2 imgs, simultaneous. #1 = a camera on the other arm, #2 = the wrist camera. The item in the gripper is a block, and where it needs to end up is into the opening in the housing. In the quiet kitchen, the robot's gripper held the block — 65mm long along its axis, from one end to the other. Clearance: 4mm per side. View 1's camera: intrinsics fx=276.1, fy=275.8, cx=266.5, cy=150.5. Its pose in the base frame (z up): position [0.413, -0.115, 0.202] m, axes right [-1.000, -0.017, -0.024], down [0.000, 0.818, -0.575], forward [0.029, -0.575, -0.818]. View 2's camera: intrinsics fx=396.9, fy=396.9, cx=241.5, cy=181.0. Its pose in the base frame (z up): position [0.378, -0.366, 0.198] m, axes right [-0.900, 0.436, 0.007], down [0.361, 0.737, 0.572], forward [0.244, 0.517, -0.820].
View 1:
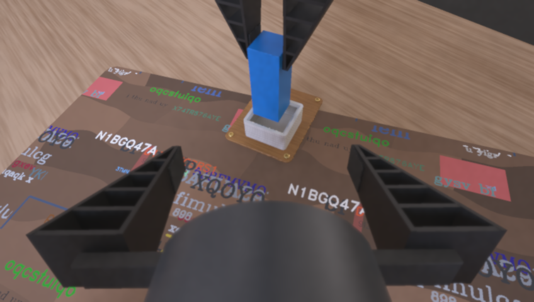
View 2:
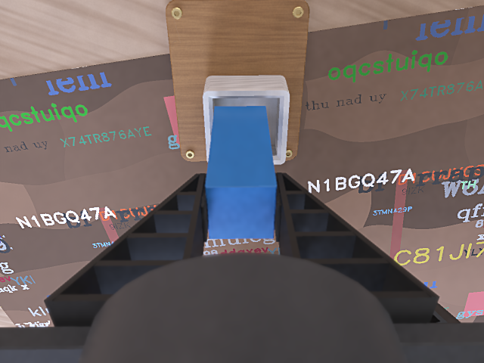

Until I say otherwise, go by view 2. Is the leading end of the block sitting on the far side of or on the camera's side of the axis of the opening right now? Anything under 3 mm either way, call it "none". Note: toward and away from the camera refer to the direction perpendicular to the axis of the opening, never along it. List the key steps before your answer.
View 2: tip at (240, 128), opening at (246, 130)
View 1: tip at (271, 108), opening at (273, 112)
Let g be the gap along the axis, d the offset away from view 2's camera, and s the offset to the right in view 2
s ≈ -2.9 mm
In view 2 it looks -0.7 mm out along the axis: 0.46 g + 0.89 d + 0.01 s = -0.7
In view 1 it looks 3.2 mm out along the axis: 0.68 g - 0.66 d - 0.31 s = 3.2
Solving: g = 1.8 mm, d = -1.7 mm
Answer: none
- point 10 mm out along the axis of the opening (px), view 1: (273, 104)
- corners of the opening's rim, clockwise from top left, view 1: (265, 95), (297, 106), (282, 131), (249, 119)
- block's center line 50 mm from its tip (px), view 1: (271, 61)
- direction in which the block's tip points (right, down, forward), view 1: [0.02, 0.57, 0.82]
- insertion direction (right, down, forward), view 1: [0.02, 0.58, 0.82]
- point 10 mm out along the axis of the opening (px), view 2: (246, 139)
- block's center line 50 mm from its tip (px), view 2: (241, 188)
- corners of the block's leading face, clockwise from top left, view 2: (214, 106), (265, 105), (264, 149), (216, 150)
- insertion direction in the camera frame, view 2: [-0.01, -0.57, 0.82]
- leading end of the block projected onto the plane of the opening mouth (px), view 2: (240, 127)
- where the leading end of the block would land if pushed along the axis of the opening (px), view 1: (271, 110)
